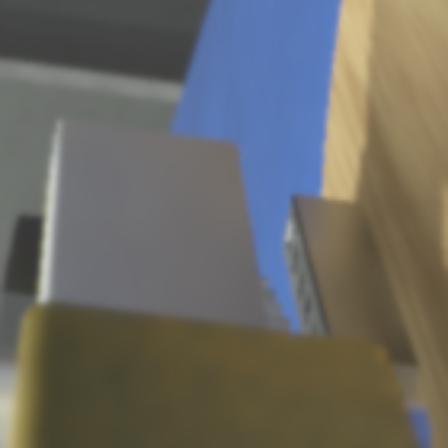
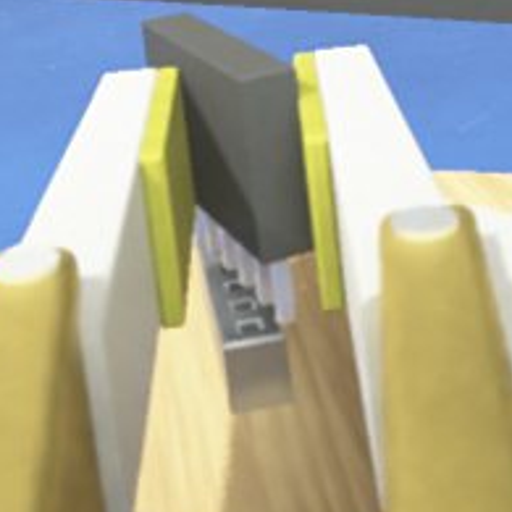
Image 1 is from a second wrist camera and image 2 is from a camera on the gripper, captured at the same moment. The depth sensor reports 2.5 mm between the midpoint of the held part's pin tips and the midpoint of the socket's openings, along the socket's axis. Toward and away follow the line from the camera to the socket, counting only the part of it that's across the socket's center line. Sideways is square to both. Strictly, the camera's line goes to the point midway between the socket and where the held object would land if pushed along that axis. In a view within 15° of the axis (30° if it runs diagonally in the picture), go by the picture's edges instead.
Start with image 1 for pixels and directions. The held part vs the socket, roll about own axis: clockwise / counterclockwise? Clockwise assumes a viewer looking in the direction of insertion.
counterclockwise

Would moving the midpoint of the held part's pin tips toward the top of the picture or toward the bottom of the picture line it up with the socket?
up

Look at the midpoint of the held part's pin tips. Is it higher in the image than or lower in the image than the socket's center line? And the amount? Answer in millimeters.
lower, 2.4 mm

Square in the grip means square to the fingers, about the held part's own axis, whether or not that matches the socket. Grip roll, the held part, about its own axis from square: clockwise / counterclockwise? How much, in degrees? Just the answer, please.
counterclockwise, 22.3°

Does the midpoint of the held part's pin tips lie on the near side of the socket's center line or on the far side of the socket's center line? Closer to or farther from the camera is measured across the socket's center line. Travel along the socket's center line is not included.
near side

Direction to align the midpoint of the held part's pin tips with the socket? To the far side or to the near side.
far side
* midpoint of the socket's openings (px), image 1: (303, 296)
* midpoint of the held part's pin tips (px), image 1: (285, 320)
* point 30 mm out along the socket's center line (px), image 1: (3, 253)
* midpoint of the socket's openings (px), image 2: (234, 275)
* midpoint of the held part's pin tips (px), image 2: (240, 275)
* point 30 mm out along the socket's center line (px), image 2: (202, 24)
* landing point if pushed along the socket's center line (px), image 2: (242, 295)
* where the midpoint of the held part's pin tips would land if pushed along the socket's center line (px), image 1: (311, 324)
